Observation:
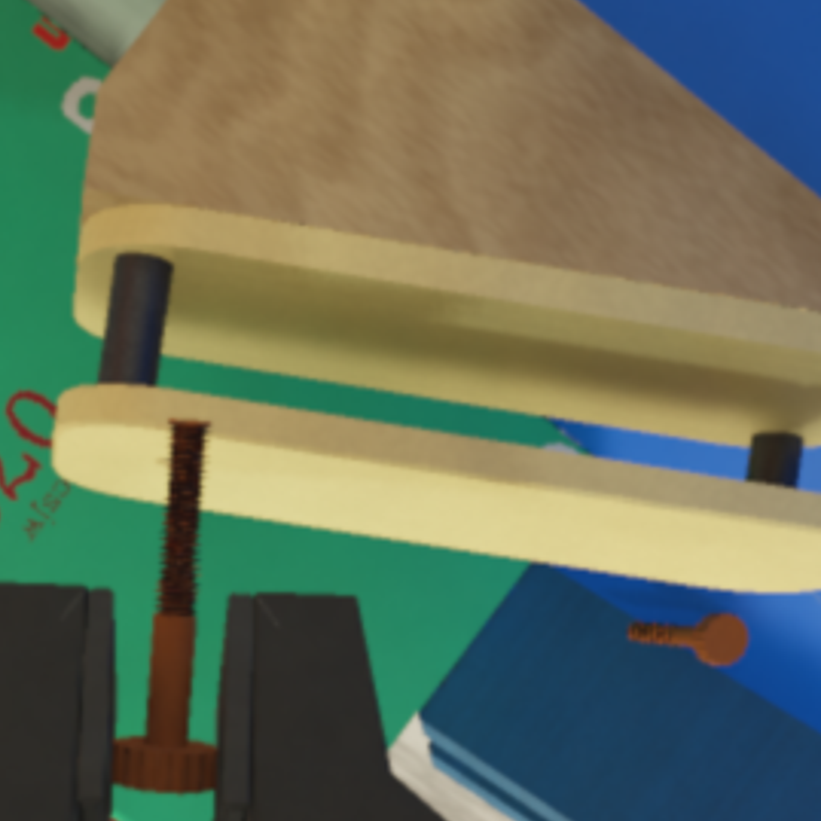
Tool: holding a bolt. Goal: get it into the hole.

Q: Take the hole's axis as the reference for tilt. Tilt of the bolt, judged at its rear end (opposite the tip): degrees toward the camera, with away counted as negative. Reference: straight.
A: -10.6°

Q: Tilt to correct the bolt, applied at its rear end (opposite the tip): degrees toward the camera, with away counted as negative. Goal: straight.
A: 10.6°

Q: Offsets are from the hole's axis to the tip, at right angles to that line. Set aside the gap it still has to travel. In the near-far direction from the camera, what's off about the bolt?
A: It's too near the camera.

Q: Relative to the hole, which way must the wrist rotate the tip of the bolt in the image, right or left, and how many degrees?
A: Right, 3.9 degrees

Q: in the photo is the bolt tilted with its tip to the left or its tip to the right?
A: left
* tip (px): [189, 420]
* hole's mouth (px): [179, 464]
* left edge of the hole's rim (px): [159, 461]
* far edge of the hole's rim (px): [179, 468]
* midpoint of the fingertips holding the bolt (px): [168, 650]
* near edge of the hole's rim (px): [180, 460]
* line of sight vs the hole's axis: 78.4 deg
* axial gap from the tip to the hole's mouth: 5.3 mm
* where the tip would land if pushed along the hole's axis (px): [201, 338]
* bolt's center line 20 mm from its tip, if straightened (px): [145, 731]
